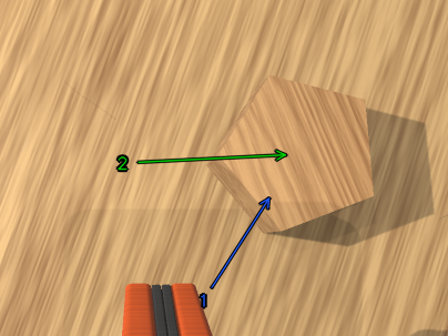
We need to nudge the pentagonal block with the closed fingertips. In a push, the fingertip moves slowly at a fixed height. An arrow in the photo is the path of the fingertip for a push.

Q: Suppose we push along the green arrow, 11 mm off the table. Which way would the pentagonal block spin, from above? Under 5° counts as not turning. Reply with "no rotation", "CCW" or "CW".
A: no rotation
